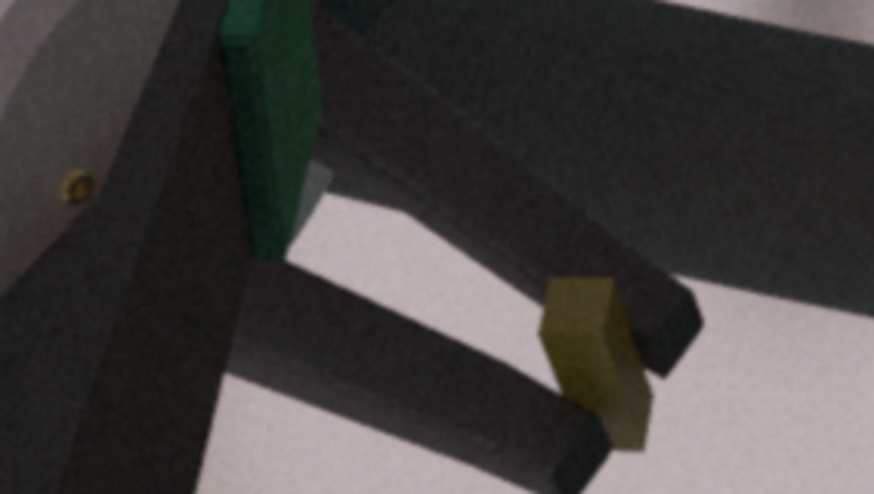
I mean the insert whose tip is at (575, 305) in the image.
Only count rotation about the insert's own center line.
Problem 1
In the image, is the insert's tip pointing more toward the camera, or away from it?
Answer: Toward
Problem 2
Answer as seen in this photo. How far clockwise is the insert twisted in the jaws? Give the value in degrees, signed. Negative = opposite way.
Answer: -29
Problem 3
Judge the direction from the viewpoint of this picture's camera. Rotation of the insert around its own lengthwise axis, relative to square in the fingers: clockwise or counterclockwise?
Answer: Counterclockwise
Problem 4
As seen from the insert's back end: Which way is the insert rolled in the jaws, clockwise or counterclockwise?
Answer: Clockwise
